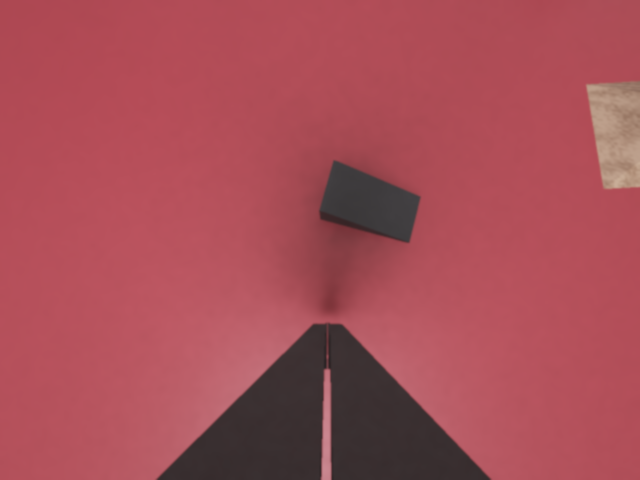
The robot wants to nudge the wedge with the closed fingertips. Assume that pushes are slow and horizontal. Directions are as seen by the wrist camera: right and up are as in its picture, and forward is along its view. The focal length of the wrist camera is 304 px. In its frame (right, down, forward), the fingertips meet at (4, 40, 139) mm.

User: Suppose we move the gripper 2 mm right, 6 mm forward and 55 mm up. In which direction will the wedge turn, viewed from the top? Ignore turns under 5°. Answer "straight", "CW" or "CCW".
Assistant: CW
